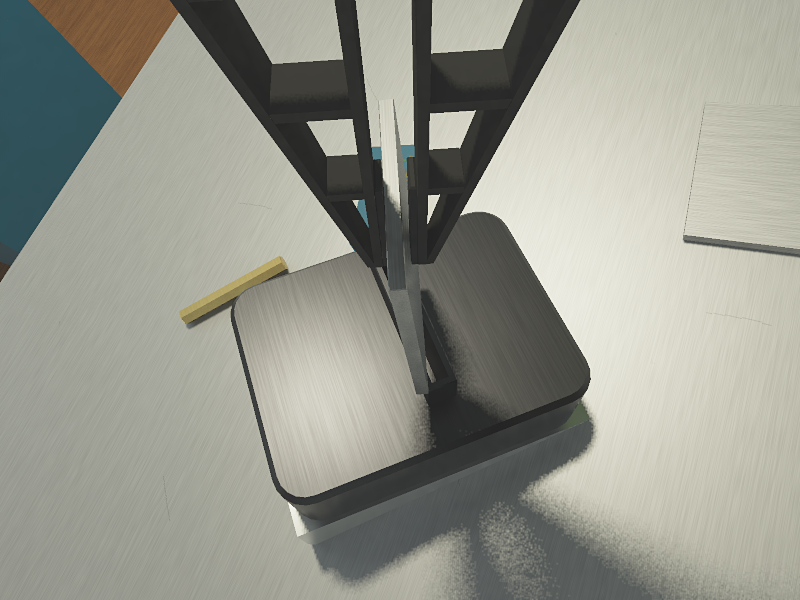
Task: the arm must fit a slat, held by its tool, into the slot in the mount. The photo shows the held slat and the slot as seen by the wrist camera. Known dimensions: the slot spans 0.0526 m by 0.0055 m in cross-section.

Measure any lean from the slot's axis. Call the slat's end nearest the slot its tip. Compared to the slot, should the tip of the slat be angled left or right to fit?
Left.

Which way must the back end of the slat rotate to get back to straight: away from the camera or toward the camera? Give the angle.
Away from the camera, 3°

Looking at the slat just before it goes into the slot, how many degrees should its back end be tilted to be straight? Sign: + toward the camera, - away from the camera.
-3°

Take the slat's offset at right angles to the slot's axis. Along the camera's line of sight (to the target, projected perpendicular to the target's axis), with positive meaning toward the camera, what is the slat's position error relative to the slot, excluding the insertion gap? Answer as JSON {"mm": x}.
{"mm": 4.9}

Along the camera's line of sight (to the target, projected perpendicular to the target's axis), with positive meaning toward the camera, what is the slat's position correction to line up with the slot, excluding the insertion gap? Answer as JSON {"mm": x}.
{"mm": -4.9}

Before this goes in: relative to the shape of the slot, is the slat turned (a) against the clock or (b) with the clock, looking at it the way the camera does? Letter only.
b

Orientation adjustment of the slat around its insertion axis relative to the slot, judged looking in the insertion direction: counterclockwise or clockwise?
counterclockwise

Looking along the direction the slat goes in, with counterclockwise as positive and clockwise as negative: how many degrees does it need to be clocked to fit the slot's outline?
18°

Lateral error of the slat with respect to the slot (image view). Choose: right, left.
Right

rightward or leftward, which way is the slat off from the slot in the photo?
rightward

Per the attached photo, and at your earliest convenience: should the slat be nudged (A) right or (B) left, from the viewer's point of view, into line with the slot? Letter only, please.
B
